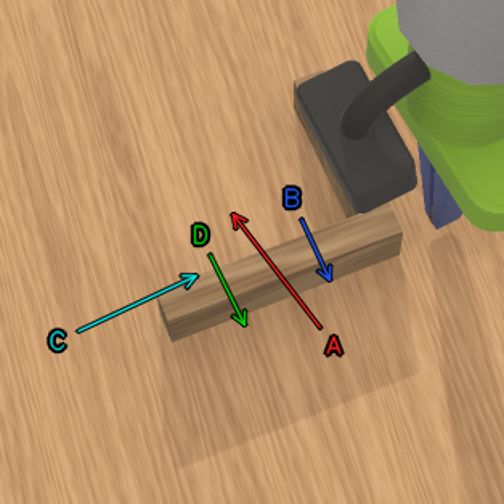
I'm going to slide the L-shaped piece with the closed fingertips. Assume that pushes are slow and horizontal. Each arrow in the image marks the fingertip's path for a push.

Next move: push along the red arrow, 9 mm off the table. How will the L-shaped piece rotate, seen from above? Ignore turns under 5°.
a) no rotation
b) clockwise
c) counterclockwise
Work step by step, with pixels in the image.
The push goes from (320, 327) to (233, 214).
In the image, it goes mostly up.
The center of mass is at (304, 223). Projected to the push's height, it's at (304, 228).
The push's line passes left of the center of mass.
Pushing up, left of the center of mass, turns it clockwise.
Answer: b
